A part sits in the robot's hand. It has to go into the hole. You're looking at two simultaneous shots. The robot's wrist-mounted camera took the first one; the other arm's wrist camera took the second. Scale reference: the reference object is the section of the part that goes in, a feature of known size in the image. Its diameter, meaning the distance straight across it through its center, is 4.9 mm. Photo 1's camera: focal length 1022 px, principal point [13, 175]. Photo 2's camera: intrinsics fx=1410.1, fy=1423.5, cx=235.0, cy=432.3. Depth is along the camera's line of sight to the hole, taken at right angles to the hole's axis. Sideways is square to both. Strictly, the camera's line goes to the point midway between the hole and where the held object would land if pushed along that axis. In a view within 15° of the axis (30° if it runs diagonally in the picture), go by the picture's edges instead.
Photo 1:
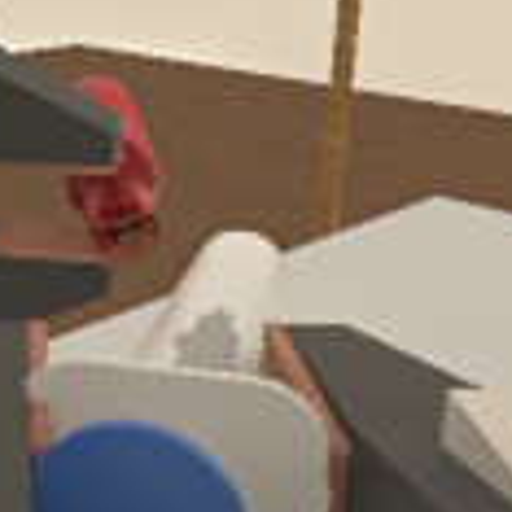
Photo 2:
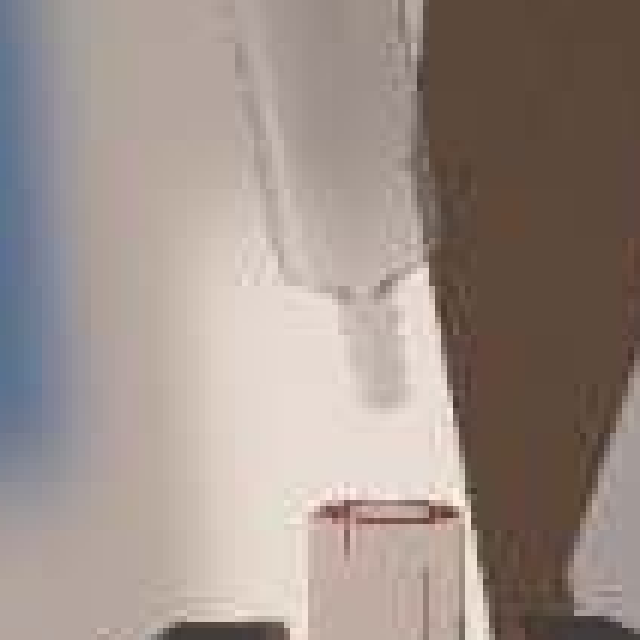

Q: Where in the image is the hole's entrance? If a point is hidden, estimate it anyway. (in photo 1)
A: [124, 232]
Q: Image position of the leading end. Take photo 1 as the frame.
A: [246, 258]
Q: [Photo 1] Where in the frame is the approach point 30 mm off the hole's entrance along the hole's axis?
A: [144, 311]
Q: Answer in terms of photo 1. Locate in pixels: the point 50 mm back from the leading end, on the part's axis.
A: [213, 336]
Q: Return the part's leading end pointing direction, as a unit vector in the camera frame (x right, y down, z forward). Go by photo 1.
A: [0.29, -0.11, 0.95]
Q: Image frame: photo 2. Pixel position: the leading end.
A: [384, 402]
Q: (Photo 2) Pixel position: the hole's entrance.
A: [388, 511]
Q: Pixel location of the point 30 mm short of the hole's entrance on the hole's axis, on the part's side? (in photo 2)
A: [391, 80]
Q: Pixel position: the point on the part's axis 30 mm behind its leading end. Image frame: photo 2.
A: [321, 46]
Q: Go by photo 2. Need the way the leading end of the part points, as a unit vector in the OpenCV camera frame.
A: [0.20, 0.89, 0.41]
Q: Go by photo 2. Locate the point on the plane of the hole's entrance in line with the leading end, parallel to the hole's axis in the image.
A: [384, 468]
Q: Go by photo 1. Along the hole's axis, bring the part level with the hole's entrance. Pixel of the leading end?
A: [239, 244]
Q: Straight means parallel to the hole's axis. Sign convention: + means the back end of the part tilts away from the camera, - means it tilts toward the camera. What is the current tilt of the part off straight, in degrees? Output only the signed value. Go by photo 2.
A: -18
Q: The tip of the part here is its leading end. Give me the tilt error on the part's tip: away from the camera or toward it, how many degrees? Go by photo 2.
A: Away from the camera, 18°
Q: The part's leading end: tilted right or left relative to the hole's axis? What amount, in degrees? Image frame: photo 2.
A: Right, 9 degrees
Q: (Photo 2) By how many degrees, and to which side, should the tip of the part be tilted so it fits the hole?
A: 9° to the left
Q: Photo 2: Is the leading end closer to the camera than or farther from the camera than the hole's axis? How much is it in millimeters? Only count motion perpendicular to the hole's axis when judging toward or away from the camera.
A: Farther, 19.5 mm
